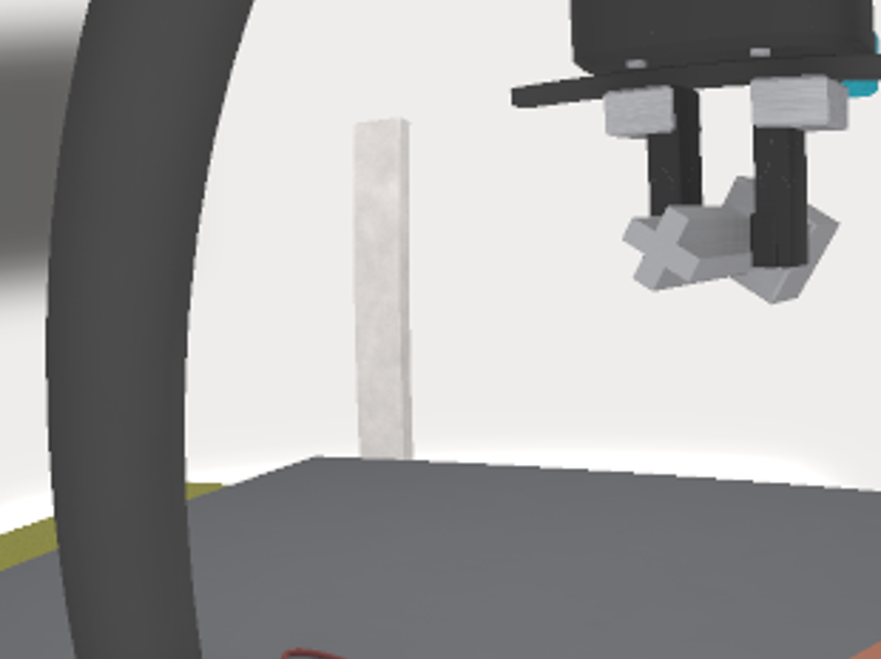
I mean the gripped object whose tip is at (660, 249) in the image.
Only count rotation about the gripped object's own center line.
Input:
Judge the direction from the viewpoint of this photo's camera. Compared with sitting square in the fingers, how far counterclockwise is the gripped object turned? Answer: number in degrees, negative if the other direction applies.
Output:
-30
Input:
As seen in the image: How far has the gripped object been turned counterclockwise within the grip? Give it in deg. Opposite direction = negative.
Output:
-30
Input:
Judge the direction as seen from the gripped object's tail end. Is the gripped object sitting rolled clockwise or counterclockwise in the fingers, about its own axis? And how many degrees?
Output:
counterclockwise, 30°
